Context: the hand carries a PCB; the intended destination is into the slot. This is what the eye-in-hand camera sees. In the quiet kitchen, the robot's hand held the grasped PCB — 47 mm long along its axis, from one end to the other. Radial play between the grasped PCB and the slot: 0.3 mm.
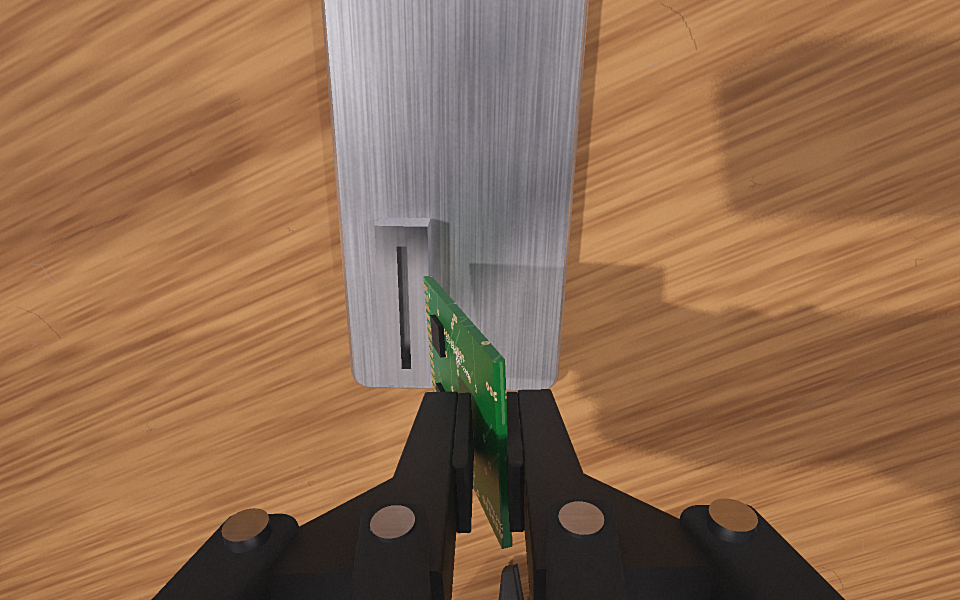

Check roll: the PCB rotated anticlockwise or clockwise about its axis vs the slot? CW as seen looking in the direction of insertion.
Anticlockwise
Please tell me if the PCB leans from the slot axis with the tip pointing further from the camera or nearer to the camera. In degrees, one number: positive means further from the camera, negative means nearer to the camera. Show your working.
Tip at (432, 342)
30 mm back along its center line: (470, 405)
If it were straight, that would be at (415, 427)
The difference has a component of 28.6 px nearer to the camera
At about 5.28 px/mm, that's 28.6 / 5.28 = 5.4 mm
Its tail end leans asin(5.4 / 30) = 10° that way, so its tip points further from the camera
=> 10
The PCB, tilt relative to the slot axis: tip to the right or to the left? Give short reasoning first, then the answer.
Tip at (432, 342)
30 mm back along its center line: (470, 405)
If it were straight, that would be at (415, 427)
The difference has a component of 47.5 px to the right
At about 6.21 px/mm, that's 47.5 / 6.21 = 7.6 mm
Its tail end leans asin(7.6 / 30) = 15° that way, so its tip points to the left
=> Left
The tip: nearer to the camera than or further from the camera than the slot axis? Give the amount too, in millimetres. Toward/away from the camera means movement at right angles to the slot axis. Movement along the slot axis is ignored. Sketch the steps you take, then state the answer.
Tip at (432, 342), slot at (404, 310)
Gap along the axis ≈ 8.5 mm
Pushed straight in, it lands at (435, 324)
Its miss has a component of 6.1 px further from the camera
Scale that way ≈ 4.08 px/mm
Offset = 6.1 / 4.08 = 1.5 mm
=> 1.5 mm further
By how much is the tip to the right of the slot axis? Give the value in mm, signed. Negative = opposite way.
7.6
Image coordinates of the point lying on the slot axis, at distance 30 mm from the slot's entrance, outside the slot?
(380, 380)
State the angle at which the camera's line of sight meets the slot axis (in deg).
25
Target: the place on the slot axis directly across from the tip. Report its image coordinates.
(398, 327)
